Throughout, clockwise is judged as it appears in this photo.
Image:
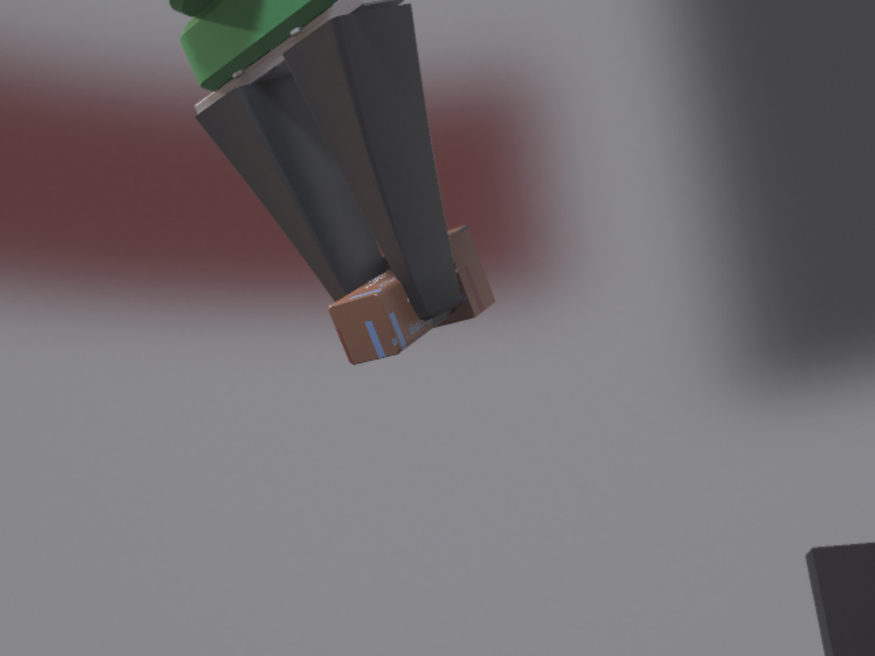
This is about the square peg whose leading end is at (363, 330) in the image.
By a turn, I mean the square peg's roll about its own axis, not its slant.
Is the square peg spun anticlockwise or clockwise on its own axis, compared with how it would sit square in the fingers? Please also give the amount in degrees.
clockwise, 6°
